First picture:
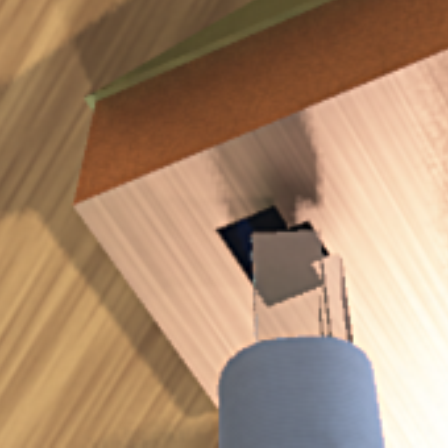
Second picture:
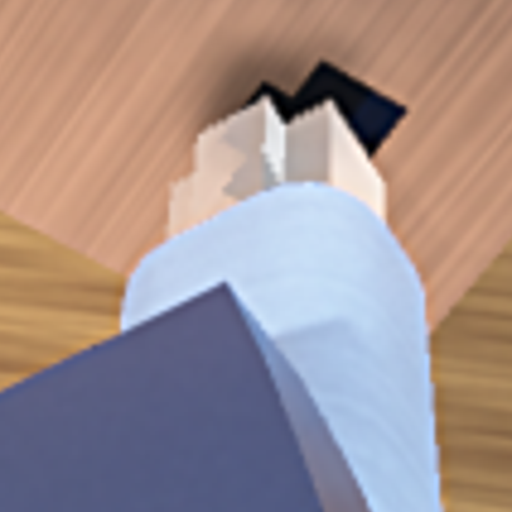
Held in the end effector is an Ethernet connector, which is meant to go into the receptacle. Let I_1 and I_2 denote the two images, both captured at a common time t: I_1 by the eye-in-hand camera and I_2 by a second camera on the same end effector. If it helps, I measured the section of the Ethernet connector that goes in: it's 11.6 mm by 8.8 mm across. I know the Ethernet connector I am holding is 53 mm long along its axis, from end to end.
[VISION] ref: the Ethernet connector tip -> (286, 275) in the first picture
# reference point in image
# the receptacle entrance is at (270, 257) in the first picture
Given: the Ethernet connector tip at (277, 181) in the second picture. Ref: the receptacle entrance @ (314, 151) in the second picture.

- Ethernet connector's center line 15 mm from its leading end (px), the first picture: (296, 400)
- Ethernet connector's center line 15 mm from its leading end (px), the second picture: (274, 302)
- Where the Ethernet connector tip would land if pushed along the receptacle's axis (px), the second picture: (277, 145)
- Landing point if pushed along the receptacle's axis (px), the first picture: (285, 243)
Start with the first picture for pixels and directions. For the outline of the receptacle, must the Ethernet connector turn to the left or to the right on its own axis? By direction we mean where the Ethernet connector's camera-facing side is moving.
Left
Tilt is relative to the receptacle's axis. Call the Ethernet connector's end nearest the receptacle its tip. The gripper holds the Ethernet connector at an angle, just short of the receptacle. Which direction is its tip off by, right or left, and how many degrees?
Left, 3 degrees
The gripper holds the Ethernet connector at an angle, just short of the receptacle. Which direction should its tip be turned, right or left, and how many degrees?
Right, 3 degrees
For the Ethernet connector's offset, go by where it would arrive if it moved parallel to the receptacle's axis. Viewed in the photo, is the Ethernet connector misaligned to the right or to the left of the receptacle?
Right
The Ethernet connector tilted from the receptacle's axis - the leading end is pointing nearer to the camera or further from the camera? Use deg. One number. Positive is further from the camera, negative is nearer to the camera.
-1
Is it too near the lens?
Yes
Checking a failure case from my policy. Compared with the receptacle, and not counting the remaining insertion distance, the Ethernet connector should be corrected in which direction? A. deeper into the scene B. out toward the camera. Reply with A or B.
A
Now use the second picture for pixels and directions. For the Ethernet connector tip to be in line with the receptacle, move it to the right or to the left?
Right
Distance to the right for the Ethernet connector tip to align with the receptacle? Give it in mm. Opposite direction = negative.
2
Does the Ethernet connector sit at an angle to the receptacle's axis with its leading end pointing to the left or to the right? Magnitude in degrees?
Right, 1°
